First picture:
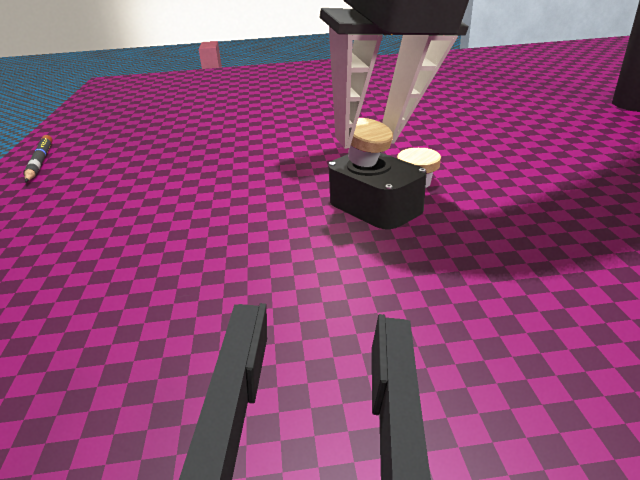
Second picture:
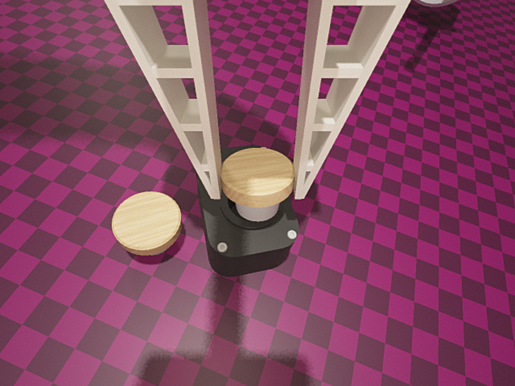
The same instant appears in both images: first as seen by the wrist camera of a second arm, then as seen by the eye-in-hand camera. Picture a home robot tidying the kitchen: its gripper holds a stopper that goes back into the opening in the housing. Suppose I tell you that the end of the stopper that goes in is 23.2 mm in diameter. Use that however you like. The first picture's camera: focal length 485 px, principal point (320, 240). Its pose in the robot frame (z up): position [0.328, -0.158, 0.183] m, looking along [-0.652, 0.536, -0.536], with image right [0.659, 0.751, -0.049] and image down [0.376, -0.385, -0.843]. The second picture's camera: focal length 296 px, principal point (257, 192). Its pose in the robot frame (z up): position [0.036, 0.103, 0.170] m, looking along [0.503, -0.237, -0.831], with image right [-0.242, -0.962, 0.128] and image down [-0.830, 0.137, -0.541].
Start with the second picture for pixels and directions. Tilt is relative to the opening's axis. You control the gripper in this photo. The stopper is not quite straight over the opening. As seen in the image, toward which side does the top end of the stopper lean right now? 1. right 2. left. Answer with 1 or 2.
2
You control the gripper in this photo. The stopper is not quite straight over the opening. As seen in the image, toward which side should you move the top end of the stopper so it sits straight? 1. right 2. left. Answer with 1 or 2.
1
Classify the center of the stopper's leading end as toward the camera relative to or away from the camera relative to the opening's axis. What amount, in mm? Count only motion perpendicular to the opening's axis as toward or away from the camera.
toward, 4 mm
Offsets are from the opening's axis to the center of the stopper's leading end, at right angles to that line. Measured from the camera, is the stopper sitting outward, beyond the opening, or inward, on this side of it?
Inward
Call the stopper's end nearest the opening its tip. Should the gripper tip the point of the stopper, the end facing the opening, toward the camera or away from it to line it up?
Away from it
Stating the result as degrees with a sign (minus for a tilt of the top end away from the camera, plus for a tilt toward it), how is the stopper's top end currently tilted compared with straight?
-12°
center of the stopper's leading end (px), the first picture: (362, 158)
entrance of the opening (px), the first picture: (369, 163)
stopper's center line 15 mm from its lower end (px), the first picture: (367, 140)
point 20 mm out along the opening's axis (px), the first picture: (369, 136)
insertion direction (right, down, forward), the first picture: [0.05, 0.84, 0.54]
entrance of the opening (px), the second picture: (251, 200)
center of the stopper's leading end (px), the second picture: (257, 205)
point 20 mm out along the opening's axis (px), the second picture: (255, 177)
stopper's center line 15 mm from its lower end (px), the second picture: (257, 182)
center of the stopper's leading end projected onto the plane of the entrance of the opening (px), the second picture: (256, 208)
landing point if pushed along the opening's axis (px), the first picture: (362, 162)
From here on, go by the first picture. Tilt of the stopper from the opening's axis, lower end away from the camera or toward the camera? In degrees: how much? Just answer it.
away, 8°
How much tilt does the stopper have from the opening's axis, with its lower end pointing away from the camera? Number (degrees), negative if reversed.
+8
